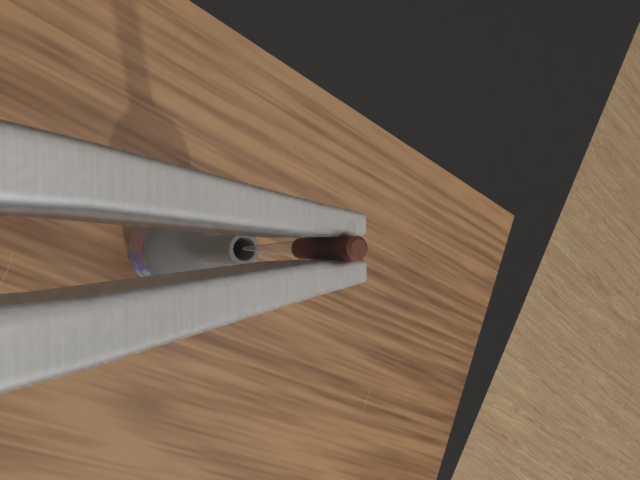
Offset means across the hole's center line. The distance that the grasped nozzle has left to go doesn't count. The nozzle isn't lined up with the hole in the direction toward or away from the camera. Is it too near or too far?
Too near
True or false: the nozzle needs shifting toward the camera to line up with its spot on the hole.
False
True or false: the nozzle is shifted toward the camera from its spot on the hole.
True
